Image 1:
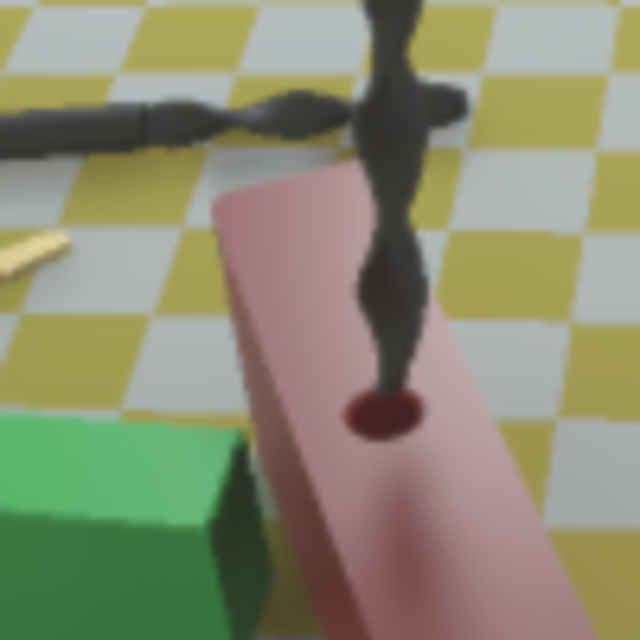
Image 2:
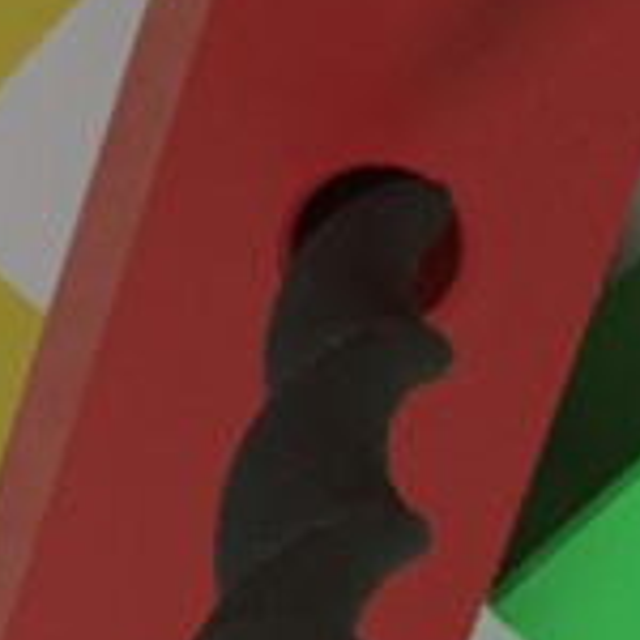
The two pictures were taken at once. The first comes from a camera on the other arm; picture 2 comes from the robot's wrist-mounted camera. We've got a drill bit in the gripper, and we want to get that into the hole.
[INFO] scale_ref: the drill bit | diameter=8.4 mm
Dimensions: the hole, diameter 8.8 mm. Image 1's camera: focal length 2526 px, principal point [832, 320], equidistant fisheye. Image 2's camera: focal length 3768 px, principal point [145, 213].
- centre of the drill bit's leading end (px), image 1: [392, 377]

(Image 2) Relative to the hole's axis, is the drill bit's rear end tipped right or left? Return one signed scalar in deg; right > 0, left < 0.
-6

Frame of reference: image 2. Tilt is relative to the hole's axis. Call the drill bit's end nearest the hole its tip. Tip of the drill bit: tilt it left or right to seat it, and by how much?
Left by 6°
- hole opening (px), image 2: [377, 251]
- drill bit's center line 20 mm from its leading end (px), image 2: [353, 381]

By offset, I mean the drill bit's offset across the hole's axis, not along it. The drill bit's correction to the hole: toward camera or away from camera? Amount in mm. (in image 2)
Away from camera, 3 mm.

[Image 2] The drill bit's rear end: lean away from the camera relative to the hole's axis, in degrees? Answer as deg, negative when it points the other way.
-1
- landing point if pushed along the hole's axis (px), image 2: [373, 192]
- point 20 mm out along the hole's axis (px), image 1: [365, 283]
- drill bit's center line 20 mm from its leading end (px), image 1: [390, 236]
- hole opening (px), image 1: [384, 413]
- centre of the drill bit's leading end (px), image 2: [381, 240]
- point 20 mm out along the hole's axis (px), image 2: [399, 389]
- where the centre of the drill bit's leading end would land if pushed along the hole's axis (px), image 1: [399, 425]

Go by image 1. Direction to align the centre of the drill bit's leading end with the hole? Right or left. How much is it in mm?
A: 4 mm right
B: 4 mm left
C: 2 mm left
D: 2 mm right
C

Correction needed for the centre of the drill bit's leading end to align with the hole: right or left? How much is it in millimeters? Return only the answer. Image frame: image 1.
2 mm left
